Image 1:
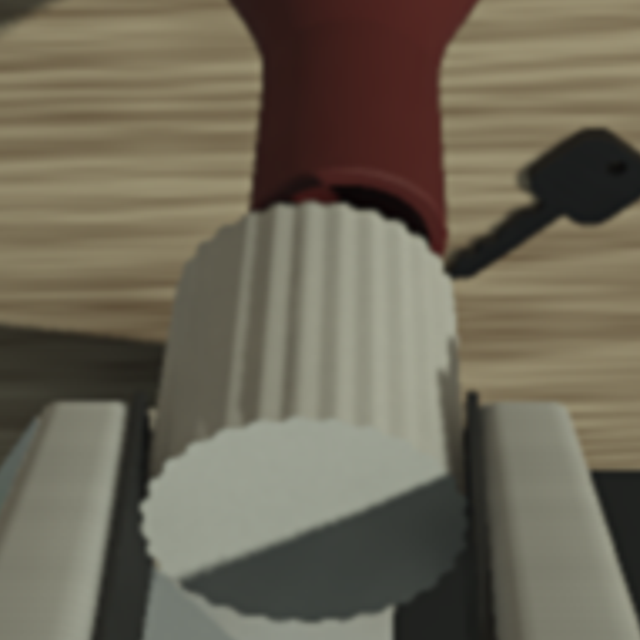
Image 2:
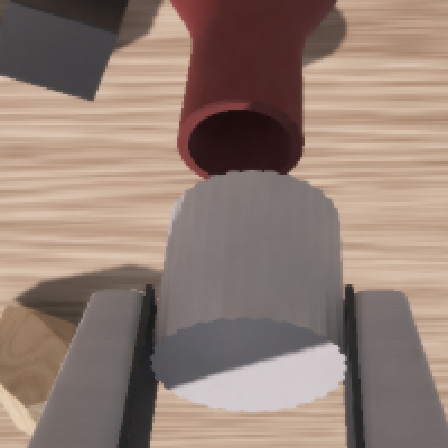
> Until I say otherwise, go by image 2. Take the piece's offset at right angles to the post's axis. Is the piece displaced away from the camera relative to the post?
Yes
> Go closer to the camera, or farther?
Closer.
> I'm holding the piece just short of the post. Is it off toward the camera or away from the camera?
It's off away from the camera.
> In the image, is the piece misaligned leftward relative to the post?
No
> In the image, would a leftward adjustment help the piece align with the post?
Yes
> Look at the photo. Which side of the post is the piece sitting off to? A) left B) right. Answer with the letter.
B
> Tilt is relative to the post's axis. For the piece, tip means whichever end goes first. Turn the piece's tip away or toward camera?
away
